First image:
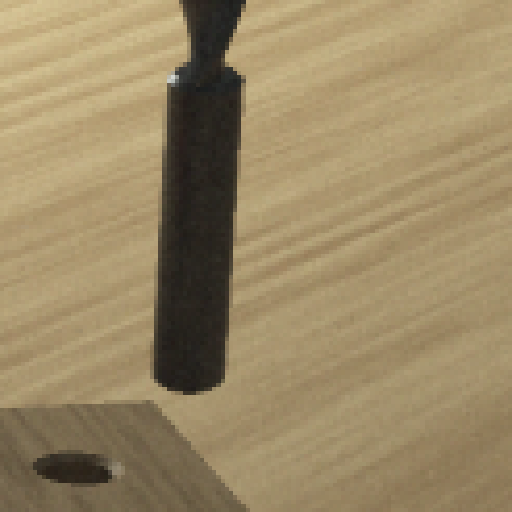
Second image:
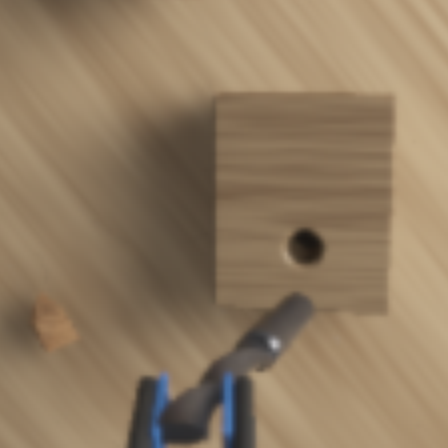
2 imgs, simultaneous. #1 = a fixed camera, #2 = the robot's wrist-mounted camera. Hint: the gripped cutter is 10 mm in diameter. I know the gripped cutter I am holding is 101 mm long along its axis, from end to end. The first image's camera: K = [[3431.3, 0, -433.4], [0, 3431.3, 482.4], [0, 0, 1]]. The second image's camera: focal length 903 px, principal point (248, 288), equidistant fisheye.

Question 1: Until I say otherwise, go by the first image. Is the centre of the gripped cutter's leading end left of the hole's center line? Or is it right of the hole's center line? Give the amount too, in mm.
14 mm right
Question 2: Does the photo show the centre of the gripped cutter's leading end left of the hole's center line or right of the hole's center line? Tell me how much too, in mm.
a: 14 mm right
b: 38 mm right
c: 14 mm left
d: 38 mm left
a
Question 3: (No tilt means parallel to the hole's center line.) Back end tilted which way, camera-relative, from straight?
Toward the camera.
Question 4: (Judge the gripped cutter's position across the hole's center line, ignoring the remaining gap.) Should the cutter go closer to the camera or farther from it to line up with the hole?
Closer
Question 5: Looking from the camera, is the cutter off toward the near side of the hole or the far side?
Far side
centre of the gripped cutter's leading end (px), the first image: (187, 381)
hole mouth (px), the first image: (77, 468)
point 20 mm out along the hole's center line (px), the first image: (85, 330)
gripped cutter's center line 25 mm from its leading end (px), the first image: (197, 214)
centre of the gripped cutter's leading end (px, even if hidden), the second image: (297, 309)
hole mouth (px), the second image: (303, 248)
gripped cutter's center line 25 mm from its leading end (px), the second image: (276, 330)
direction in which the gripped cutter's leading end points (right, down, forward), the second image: [0.26, -0.19, 0.95]
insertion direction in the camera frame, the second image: [0.14, -0.25, 0.96]
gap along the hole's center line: 12 mm
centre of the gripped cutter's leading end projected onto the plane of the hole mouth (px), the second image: (300, 298)
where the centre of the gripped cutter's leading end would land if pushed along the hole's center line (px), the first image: (182, 463)
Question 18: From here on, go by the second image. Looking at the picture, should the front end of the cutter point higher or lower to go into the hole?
higher
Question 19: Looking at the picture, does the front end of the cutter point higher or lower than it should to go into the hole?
lower
